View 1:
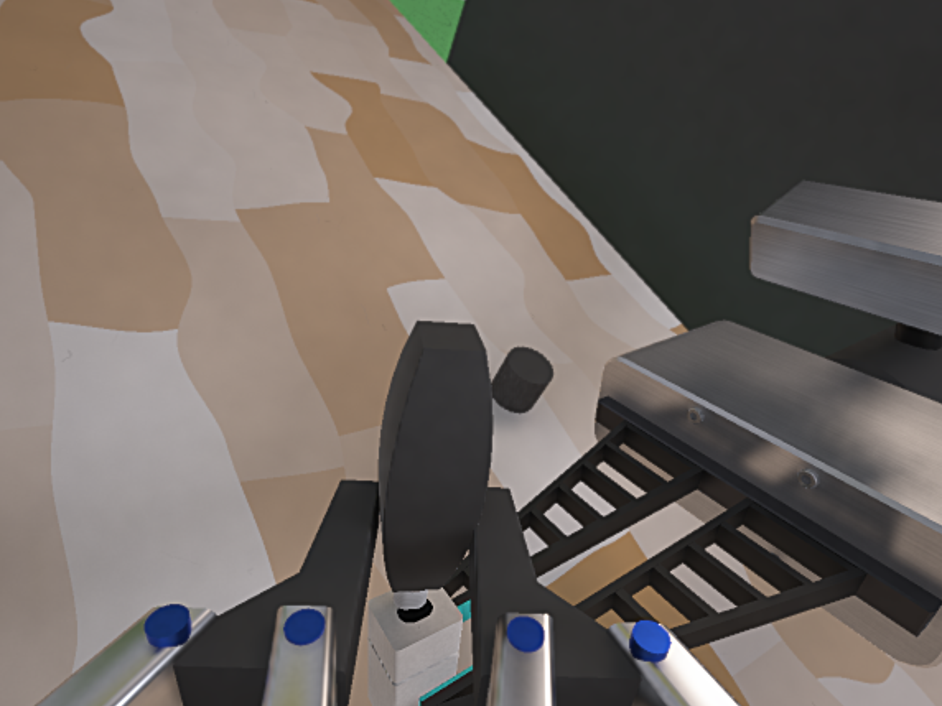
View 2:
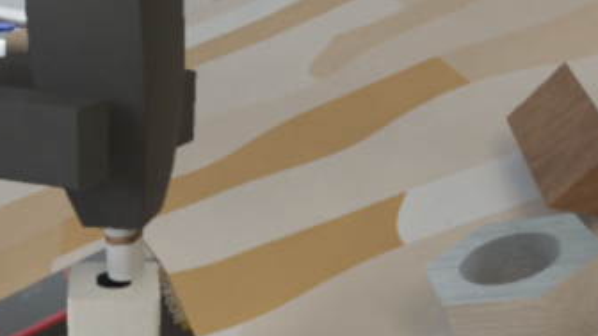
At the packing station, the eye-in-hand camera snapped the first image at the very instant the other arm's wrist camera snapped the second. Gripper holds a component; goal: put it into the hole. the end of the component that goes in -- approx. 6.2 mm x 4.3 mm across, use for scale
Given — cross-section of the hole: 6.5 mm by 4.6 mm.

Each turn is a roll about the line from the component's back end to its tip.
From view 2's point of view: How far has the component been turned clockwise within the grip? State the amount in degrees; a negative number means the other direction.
-10

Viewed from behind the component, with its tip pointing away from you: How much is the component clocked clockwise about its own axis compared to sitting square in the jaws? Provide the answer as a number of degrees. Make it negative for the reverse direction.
-10
